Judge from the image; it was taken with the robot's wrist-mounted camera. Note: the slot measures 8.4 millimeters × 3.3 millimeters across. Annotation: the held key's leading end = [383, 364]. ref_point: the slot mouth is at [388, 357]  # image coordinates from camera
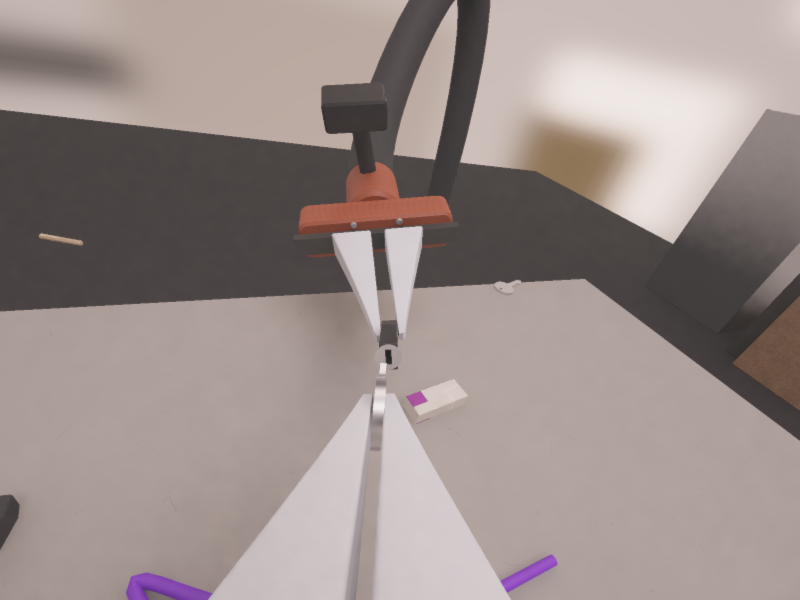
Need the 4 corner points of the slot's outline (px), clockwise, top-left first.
[384, 349], [391, 349], [392, 364], [385, 364]
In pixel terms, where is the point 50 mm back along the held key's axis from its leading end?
[376, 431]
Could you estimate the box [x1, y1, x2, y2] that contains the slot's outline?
[384, 349, 392, 364]
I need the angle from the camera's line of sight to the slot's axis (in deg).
25°
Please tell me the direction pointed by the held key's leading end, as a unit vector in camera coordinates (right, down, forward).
[0.00, -0.26, 0.97]
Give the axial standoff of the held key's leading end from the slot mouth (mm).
13 mm
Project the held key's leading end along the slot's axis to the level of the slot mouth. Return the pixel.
[384, 353]
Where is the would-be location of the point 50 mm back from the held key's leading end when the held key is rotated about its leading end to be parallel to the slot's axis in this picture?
[378, 431]
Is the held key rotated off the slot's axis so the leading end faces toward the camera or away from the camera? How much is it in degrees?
0°
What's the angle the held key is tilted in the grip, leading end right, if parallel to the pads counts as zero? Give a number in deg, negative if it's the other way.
1
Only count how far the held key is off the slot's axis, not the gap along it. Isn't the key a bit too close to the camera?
Yes
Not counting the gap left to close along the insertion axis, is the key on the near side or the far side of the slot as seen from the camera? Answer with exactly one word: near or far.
near
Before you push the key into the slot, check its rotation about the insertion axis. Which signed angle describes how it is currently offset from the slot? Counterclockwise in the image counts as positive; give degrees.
-7°
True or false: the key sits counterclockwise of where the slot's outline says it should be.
False.
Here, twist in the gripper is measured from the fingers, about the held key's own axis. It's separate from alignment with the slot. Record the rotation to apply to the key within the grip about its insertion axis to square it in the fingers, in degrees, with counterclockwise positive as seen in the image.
+6°
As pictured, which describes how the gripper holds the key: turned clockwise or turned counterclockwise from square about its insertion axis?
It's held turned clockwise from square.
